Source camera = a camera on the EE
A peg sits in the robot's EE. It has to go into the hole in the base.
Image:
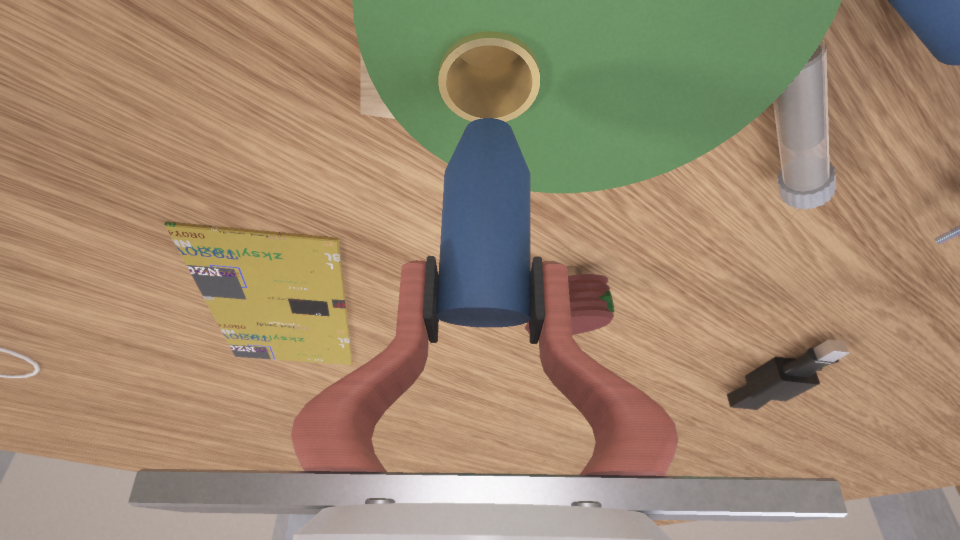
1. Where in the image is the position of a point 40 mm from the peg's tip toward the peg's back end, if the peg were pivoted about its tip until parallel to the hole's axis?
(488, 261)
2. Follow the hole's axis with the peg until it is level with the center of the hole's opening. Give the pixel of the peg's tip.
(488, 90)
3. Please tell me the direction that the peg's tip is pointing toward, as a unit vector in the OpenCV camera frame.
[0.03, -0.95, 0.31]
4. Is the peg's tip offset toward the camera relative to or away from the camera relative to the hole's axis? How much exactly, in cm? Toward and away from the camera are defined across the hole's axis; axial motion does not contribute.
Away, 0.2 cm
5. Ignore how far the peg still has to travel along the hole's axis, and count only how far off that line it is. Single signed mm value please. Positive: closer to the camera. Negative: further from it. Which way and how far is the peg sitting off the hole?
-2
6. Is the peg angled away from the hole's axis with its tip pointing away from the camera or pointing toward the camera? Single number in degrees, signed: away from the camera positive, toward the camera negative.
-17
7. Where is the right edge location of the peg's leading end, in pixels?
(512, 131)
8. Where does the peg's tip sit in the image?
(488, 131)
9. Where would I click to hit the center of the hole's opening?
(489, 84)
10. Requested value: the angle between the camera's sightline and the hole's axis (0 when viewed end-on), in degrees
37 degrees
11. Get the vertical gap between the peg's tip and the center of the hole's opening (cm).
1.6 cm
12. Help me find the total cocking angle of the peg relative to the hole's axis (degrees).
17 degrees
